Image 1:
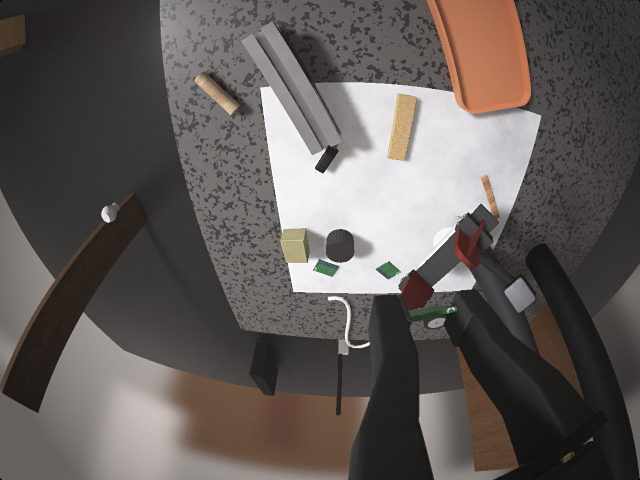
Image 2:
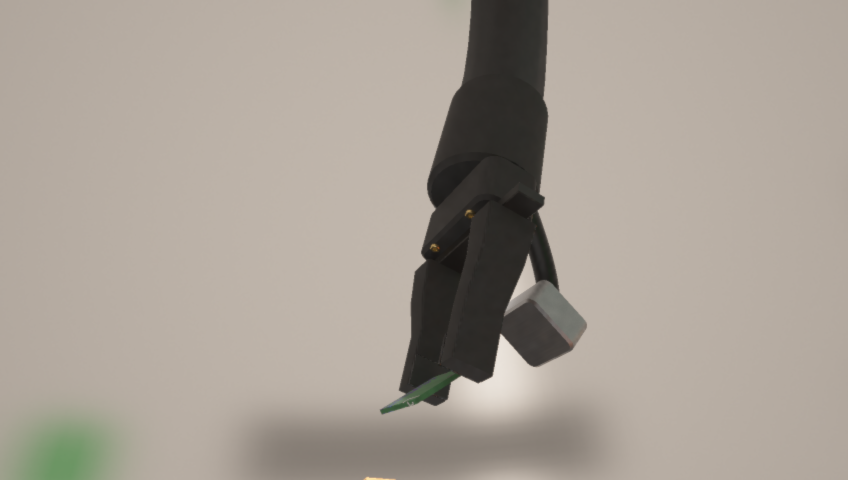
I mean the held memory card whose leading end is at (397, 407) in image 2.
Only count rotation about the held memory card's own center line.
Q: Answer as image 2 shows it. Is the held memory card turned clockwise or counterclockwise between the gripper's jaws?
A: Clockwise
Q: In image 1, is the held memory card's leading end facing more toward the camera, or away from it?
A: Away
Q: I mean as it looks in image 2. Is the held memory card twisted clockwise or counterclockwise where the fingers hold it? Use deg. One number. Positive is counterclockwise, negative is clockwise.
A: -7.3
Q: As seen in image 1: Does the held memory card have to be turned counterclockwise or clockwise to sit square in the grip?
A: Clockwise
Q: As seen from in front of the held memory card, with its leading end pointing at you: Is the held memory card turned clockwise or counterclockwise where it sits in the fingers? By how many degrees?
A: Clockwise, 7.3 deg
